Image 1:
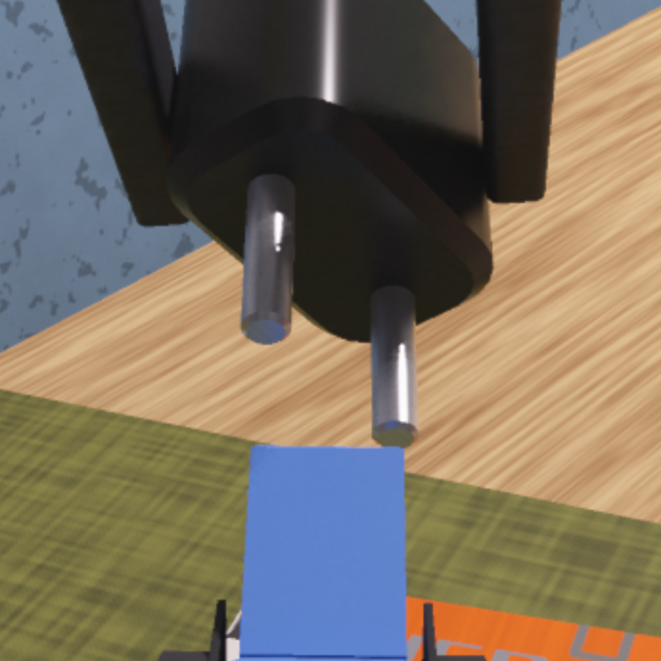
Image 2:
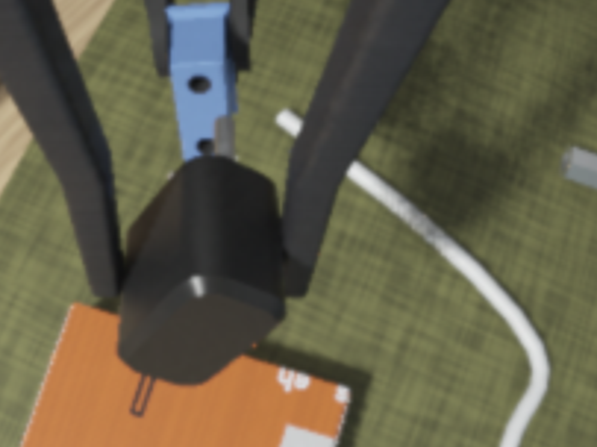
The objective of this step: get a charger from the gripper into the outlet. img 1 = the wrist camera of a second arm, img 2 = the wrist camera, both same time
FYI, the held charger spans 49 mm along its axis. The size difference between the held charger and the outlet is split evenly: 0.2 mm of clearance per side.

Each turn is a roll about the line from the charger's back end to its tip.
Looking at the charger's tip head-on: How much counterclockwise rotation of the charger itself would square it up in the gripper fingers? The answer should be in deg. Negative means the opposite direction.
-31
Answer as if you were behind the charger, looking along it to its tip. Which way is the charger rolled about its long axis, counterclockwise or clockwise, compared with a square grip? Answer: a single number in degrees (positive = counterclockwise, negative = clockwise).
-31
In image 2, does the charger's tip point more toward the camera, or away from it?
Away
